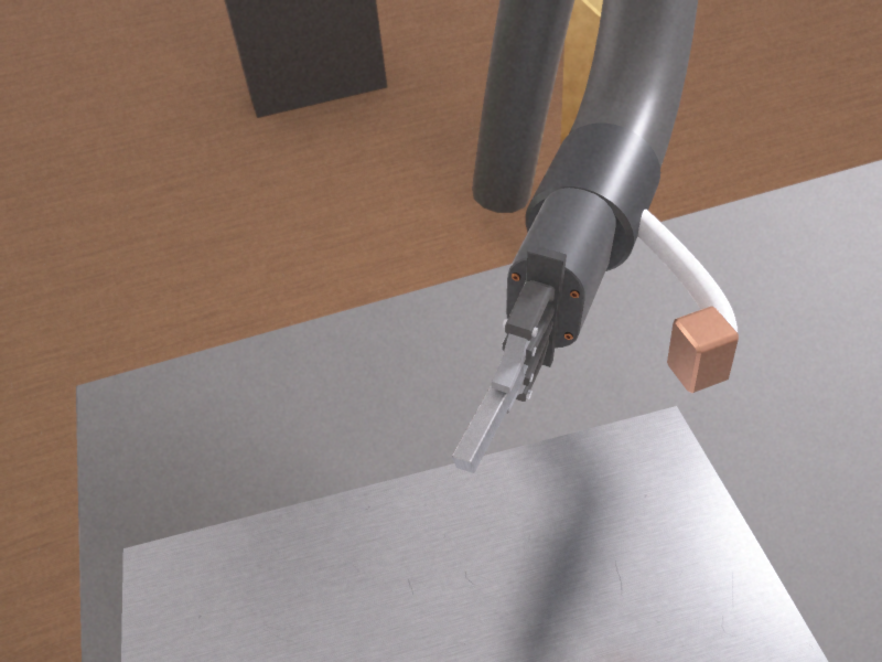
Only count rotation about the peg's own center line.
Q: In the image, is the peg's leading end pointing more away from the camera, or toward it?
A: toward
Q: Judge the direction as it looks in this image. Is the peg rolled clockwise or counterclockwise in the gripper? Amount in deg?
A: 11° counterclockwise
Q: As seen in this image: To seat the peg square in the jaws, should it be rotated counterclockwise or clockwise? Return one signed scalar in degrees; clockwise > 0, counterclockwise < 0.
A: +11
